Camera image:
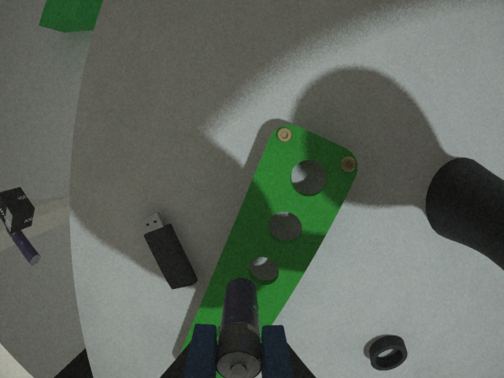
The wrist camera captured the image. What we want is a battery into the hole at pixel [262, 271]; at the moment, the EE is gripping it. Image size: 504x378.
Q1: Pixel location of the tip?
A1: [241, 291]

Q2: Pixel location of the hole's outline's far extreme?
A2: [257, 283]

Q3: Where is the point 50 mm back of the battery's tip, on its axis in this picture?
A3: [238, 367]

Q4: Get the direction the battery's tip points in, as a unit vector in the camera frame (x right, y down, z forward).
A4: [-0.02, -0.12, 0.99]

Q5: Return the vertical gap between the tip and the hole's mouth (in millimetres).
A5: 12 mm

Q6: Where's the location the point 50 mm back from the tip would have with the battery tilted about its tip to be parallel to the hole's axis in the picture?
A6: [200, 371]

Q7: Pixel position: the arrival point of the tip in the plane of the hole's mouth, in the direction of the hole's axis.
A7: [247, 277]

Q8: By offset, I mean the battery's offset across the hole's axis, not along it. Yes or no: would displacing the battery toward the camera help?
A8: Yes

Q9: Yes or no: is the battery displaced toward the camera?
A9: No

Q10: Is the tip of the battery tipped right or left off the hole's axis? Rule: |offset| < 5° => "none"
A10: Left

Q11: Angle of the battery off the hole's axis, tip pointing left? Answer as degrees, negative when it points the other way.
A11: 11

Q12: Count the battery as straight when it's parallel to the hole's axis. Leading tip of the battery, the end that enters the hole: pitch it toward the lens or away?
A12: Toward the lens
